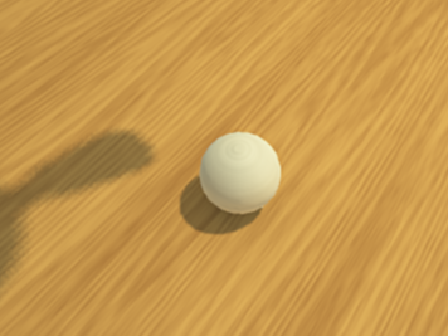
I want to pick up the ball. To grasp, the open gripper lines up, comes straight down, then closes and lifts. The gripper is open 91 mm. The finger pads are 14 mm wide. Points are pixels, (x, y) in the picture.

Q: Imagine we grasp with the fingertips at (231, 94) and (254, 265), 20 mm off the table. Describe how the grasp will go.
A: It's held firmly, and lifts cleanly.
